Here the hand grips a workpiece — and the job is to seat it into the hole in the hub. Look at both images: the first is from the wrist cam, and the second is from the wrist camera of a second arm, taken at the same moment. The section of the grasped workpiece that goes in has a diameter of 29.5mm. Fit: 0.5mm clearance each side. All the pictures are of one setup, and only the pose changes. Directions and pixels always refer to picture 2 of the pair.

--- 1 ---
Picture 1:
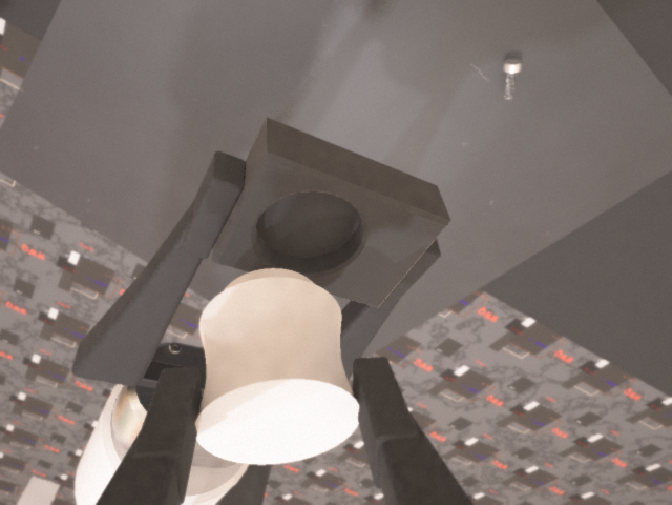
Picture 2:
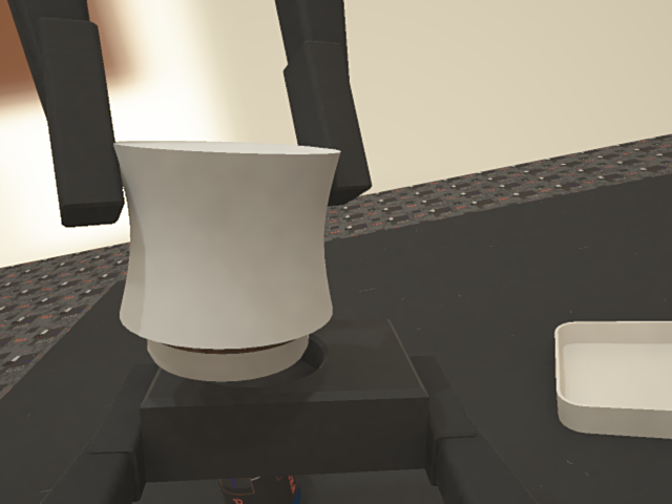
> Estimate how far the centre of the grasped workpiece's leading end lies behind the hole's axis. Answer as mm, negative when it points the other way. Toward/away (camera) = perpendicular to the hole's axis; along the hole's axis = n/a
-18.3

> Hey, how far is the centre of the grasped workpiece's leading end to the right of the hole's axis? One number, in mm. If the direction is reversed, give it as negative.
-5.6

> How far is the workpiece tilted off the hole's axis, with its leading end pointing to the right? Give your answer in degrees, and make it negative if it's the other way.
-2.2
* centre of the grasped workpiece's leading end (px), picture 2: [230, 346]

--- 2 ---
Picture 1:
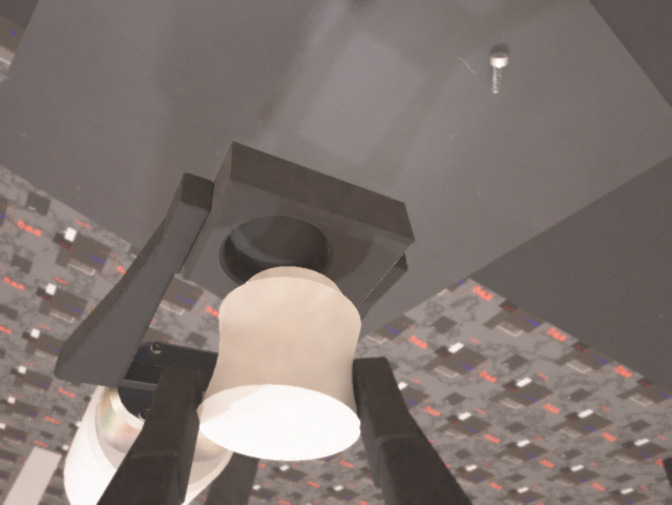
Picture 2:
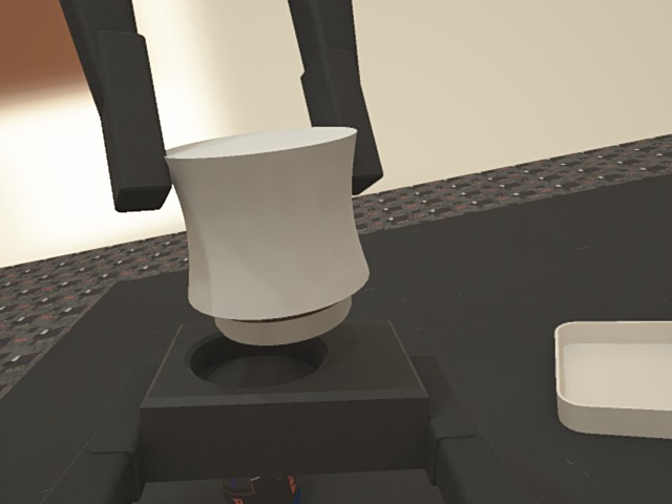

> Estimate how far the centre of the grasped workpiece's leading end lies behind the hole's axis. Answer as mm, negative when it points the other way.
-4.1

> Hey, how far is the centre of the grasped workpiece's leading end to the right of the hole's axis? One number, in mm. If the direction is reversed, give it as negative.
6.1

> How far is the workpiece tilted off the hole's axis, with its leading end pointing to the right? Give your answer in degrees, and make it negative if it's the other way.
7.0
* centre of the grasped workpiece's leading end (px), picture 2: [284, 313]

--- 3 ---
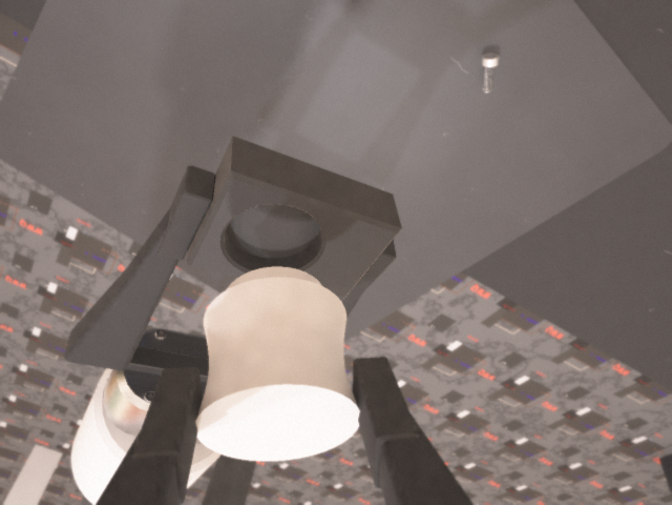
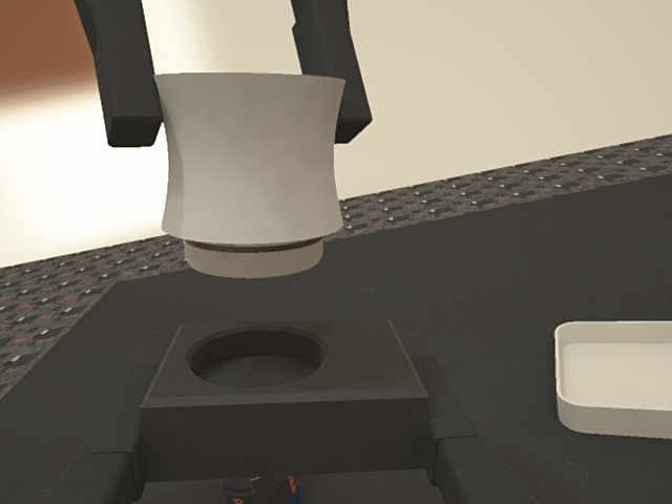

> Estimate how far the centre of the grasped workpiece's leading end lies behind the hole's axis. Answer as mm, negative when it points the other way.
0.0

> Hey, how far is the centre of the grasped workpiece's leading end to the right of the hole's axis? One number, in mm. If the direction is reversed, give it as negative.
0.0

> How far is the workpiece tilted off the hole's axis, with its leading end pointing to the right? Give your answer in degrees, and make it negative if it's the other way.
0.0
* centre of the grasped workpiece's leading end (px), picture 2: [255, 258]

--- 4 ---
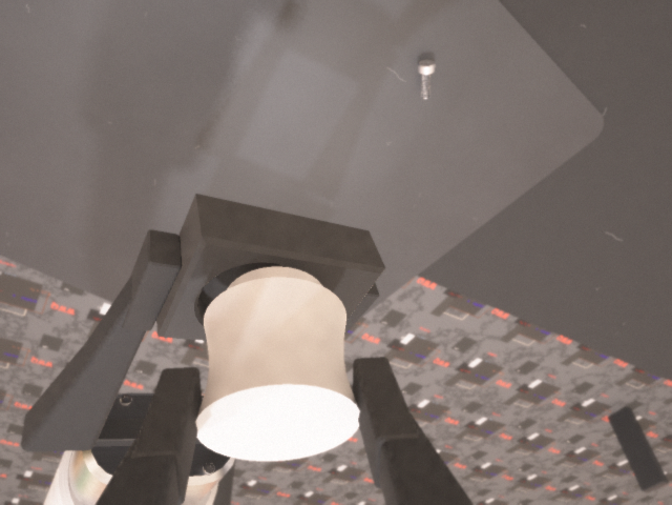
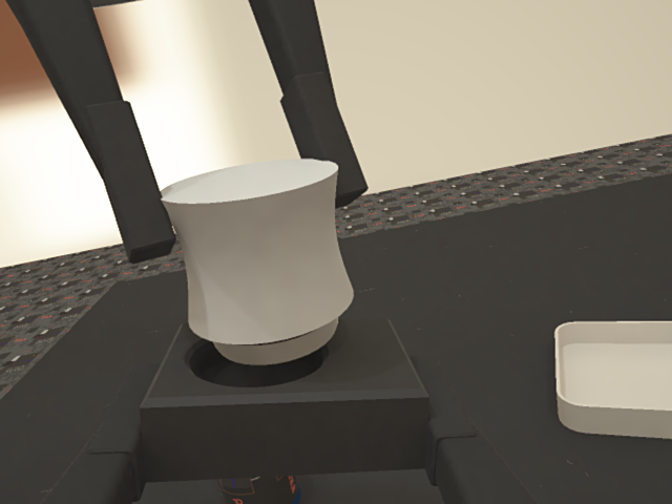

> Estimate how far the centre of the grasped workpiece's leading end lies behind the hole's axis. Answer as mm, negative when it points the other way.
4.7

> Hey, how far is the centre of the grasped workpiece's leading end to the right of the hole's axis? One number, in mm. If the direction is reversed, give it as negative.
4.6

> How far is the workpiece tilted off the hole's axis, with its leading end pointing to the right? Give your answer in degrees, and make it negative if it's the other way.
8.4
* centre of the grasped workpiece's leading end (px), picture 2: [277, 332]

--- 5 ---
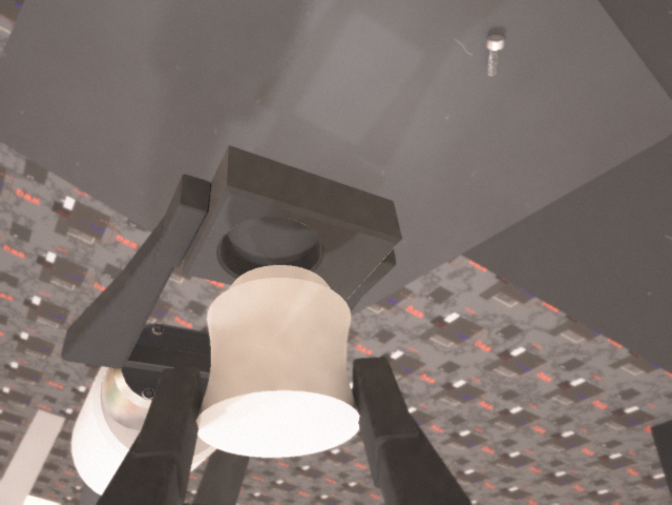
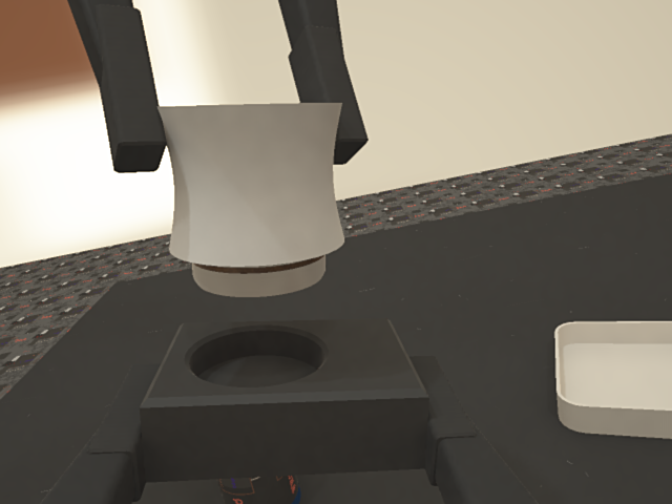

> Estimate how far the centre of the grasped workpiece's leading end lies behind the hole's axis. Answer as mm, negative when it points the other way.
3.0

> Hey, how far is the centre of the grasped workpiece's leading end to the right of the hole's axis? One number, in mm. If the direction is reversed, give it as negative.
1.1

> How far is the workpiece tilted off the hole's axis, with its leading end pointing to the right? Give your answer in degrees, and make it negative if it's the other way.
2.0
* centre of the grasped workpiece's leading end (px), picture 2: [260, 275]
